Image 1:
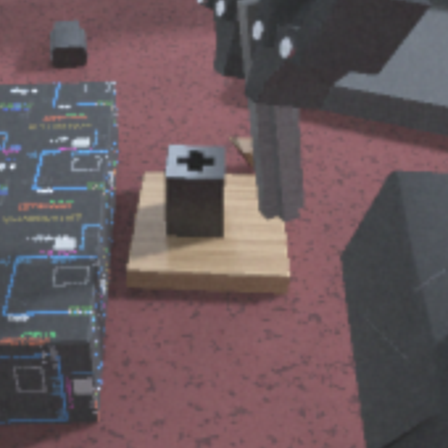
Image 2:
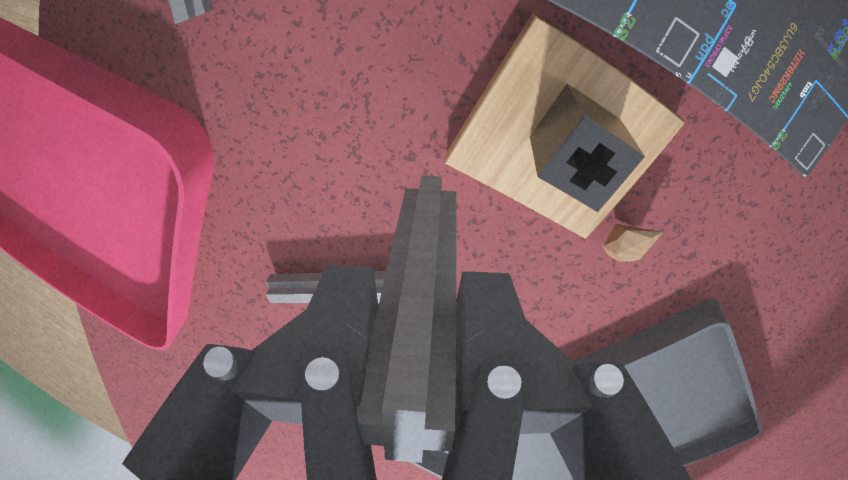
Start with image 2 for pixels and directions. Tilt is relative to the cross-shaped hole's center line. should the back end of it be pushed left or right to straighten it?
left
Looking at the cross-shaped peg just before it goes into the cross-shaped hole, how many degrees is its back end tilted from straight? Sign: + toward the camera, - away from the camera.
+5°
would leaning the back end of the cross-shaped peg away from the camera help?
yes
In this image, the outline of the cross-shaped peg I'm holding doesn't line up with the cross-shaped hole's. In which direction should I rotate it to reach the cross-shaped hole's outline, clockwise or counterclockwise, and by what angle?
Clockwise, 25°.
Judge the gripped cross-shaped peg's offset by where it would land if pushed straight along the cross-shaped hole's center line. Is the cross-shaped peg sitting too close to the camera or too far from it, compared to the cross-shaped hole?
Too far
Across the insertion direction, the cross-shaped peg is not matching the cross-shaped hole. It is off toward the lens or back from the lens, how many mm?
Back from the lens, 3.1 mm.
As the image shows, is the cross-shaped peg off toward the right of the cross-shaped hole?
No
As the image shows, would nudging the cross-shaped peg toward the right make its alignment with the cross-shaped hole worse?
No
